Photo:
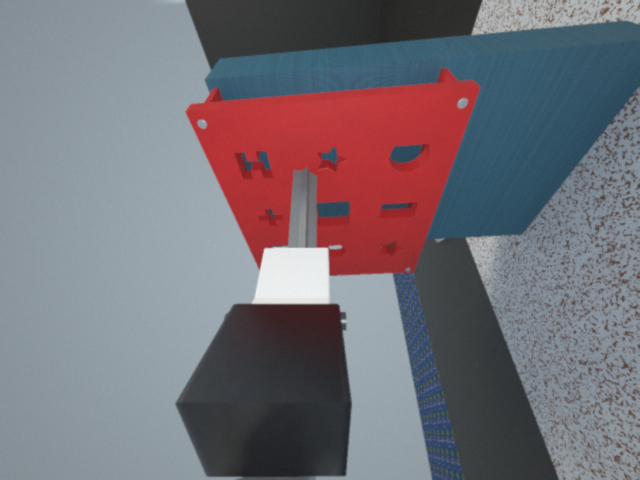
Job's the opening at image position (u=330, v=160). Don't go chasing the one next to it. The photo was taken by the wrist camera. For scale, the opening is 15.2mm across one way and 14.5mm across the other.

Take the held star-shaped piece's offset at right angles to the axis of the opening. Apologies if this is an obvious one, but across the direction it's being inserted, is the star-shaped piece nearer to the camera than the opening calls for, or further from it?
further
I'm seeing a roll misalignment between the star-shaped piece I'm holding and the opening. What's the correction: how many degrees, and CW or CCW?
4.1° CCW
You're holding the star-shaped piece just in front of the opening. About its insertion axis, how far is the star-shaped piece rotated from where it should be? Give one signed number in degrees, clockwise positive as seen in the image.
+4.1°
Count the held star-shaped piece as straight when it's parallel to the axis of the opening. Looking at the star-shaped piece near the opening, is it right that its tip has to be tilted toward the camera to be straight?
No
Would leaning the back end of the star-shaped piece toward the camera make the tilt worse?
No
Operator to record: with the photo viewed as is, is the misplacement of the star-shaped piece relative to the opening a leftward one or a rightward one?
Leftward
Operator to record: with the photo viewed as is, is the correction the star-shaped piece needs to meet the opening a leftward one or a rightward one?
Rightward
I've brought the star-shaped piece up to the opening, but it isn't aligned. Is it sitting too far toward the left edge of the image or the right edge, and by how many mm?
The left edge, 13.3 mm
